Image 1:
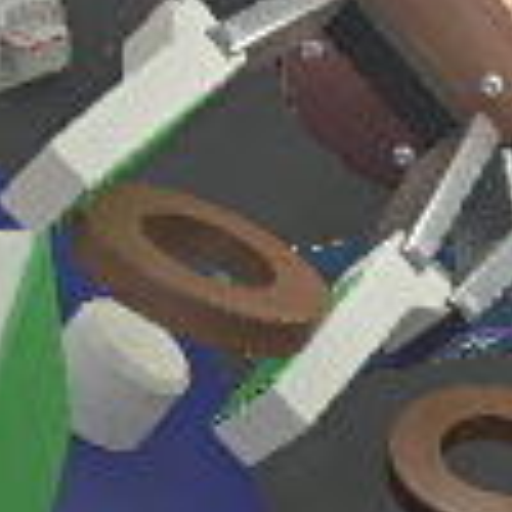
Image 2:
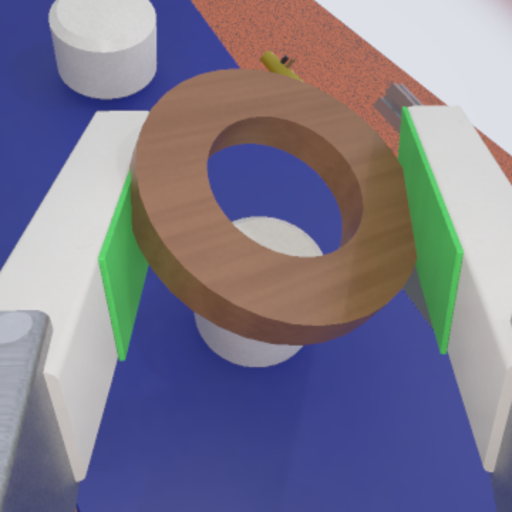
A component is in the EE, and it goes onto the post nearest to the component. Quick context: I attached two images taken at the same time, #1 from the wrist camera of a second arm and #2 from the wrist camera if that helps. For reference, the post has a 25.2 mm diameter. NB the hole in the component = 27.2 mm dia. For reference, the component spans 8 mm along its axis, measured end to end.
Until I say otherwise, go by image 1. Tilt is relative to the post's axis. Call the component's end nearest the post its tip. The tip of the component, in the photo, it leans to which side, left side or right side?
right

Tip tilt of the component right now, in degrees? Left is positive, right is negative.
-15°

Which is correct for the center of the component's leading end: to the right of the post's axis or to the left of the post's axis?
Right

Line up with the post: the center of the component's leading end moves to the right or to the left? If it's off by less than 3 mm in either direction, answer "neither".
neither

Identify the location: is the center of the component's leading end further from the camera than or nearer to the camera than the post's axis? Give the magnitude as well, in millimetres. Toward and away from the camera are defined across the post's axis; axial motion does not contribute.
Nearer, 2.6 mm

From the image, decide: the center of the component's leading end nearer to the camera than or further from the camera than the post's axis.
Nearer
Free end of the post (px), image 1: [141, 339]
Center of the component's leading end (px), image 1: [192, 285]
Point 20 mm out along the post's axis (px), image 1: [204, 263]
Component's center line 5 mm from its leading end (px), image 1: [203, 261]
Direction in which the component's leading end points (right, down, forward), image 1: [-0.42, 0.83, 0.38]
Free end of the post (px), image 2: [264, 267]
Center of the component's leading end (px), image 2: [270, 207]
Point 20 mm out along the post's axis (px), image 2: [278, 208]
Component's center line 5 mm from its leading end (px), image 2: [281, 191]
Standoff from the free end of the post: 16.2 mm
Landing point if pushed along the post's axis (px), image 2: [260, 255]
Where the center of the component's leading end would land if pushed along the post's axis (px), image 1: [141, 346]

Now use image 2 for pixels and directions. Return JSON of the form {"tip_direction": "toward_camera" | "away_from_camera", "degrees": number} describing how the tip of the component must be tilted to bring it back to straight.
{"tip_direction": "away_from_camera", "degrees": 4}

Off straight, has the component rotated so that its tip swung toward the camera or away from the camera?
Toward the camera
